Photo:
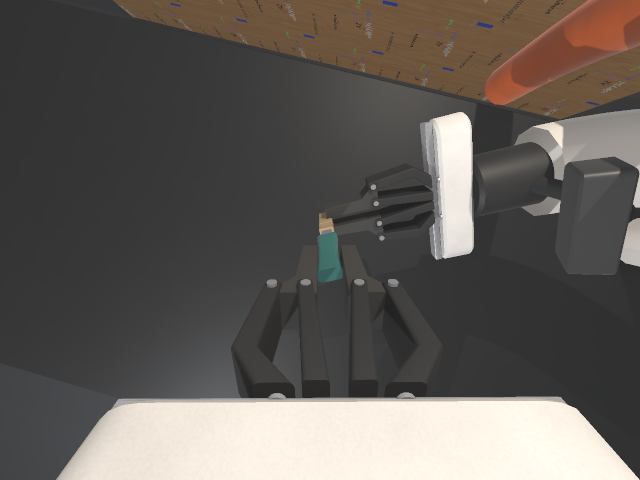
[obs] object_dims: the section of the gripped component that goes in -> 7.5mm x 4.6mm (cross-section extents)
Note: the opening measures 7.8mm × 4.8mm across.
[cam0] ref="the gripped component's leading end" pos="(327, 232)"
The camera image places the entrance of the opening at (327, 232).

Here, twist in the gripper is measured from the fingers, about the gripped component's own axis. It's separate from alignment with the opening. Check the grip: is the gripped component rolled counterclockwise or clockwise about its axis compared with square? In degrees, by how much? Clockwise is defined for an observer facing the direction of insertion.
Unclear from this view: probably between 10° clockwise and 19° counterclockwise. I'd look again from closer, or from another side.

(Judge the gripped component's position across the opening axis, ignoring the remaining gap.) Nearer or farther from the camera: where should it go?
farther

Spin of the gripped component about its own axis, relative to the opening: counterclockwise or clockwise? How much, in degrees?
Can't tell exactly from this view: somewhere between 13° clockwise and 16° counterclockwise. I'd look again from closer, or from another side.

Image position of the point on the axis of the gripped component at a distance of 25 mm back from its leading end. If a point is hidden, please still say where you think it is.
(328, 247)

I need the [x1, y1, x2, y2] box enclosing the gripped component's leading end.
[321, 228, 332, 236]

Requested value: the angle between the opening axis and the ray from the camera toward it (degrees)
23

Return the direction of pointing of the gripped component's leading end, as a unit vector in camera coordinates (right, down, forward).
[0.00, -0.41, 0.91]

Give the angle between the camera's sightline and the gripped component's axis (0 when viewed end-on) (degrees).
22

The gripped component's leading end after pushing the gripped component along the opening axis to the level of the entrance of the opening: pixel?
(326, 220)

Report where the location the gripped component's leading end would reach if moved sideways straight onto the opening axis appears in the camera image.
(327, 245)
